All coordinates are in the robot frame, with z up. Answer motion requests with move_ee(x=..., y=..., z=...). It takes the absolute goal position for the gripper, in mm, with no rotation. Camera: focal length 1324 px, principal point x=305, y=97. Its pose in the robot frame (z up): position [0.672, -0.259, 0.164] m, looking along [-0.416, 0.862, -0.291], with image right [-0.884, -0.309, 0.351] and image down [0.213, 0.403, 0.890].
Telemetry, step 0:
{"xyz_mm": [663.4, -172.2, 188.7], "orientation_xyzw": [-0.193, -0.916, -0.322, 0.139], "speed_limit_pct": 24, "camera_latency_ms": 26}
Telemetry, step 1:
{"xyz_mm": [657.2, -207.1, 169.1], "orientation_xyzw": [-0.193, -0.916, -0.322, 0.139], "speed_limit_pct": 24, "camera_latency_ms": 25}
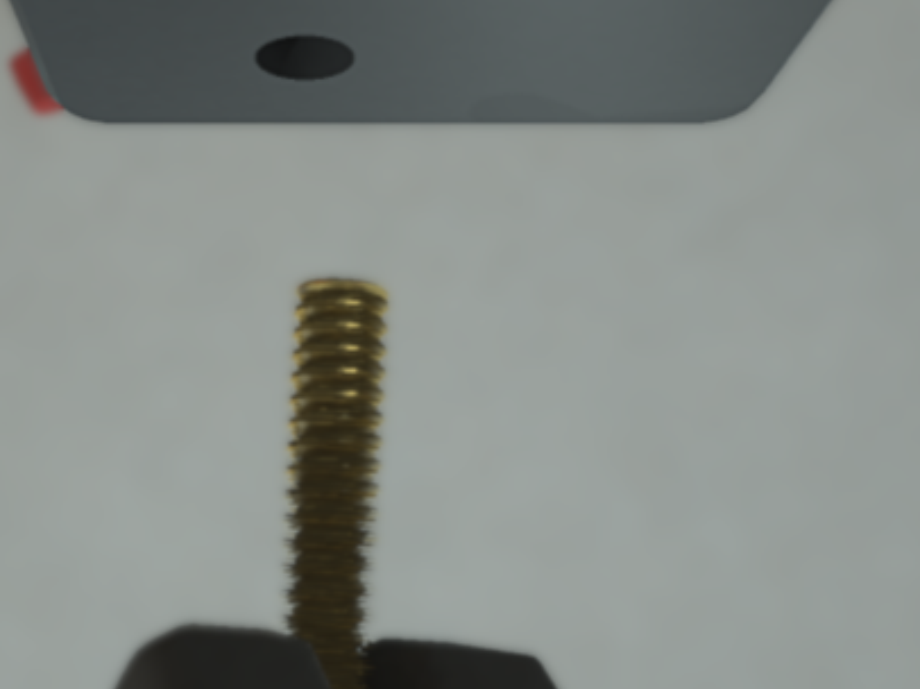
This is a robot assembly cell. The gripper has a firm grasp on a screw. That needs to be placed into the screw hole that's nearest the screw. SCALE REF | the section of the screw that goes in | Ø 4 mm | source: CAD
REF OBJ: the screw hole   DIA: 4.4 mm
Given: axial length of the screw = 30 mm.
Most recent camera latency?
25 ms
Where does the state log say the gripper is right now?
[657.2, -207.1, 169.1]
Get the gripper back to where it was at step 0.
move_ee(x=663.4, y=-172.2, z=188.7)
